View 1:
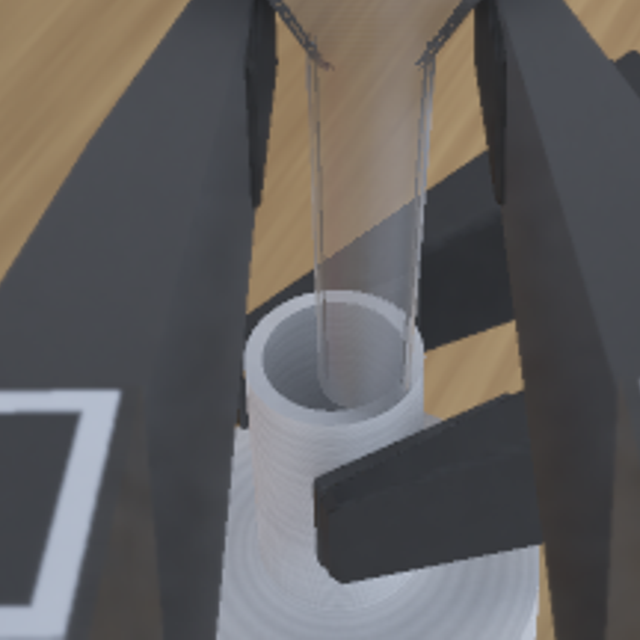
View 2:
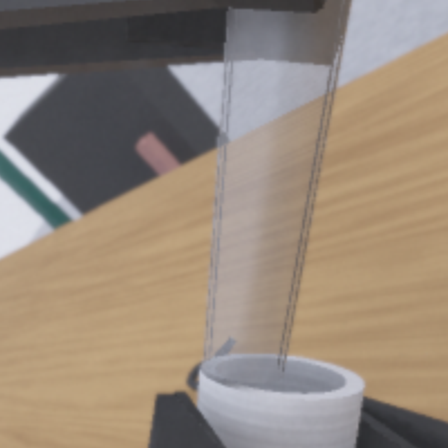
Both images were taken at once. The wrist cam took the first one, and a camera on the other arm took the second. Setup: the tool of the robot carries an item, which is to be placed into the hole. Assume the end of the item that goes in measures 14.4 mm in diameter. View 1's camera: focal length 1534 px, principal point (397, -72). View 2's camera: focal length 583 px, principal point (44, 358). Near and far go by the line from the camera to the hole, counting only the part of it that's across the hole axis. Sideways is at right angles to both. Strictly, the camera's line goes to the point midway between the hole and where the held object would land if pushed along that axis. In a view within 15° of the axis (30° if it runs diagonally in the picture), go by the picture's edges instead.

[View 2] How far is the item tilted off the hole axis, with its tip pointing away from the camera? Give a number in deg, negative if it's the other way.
2

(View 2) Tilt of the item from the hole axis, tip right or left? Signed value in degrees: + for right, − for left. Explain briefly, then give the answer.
Tip at (242, 369)
30 mm back along its center line: (269, 156)
If it were straight, that would be at (263, 156)
The difference has a component of 6.5 px right
At about 7.96 px/mm, that's 6.5 / 7.96 = 0.8 mm
Its rear end leans asin(0.8 / 30) = 2° that way, so its tip points left
So: -2

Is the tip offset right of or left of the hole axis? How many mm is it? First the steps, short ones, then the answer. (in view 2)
Tip at (242, 369), hole at (278, 373)
Gap along the axis ≈ 1.1 mm
Pushed straight in, it lands at (241, 376)
Its miss has a component of 36.2 px left
Scale that way ≈ 7.09 px/mm
Offset = 36.2 / 7.09 = 5.1 mm
So: 5.1 mm left

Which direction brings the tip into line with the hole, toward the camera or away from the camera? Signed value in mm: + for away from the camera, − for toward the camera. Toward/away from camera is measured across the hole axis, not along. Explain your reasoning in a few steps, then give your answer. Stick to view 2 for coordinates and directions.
View 2: tip at (242, 369), hole at (278, 373)
View 1: tip at (364, 376), hole at (334, 354)
Let g be the gap along the axis, d the offset away from view 2's camera, and s the offset to the right in view 2
s ≈ -5.1 mm
In view 2 it looks 0.1 mm out along the axis: 0.96 g + 0.28 d + 0.01 s = 0.1
In view 1 it looks 3.7 mm across the axis (right is positive): -1.0 d - 0.07 s = 3.7
Solving: g = 1.1 mm, d = -3.3 mm
So: 3.3

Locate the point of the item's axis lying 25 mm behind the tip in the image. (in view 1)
(367, 220)

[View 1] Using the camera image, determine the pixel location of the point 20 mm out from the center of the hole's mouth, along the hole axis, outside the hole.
(329, 237)

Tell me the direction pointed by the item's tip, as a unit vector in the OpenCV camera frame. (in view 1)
[-0.03, 0.87, 0.49]

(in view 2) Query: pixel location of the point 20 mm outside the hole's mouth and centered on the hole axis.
(293, 239)

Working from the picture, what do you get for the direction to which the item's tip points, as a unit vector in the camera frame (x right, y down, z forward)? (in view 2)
[-0.01, 0.95, 0.31]

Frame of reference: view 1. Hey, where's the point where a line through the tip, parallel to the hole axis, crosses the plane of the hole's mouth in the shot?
(364, 382)

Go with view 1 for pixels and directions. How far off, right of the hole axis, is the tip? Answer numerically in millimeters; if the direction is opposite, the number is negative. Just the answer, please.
3.8

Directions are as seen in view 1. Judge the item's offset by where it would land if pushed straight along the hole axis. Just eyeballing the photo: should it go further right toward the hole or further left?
It should go further left.

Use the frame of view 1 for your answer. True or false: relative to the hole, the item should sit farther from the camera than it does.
True

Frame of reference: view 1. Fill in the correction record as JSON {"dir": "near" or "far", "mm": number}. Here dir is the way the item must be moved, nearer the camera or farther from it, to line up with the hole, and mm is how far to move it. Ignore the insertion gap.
{"dir": "far", "mm": 4.8}
